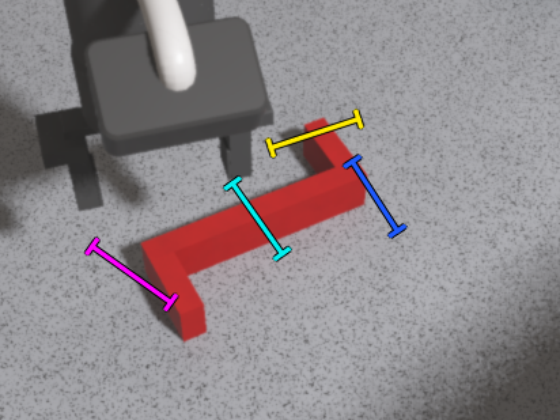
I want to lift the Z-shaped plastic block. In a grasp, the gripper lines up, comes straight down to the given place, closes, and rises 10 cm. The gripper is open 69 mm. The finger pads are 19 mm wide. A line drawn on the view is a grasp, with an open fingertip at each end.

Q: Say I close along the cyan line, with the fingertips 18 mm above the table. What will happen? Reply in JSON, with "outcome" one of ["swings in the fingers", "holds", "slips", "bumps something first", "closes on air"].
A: {"outcome": "holds"}
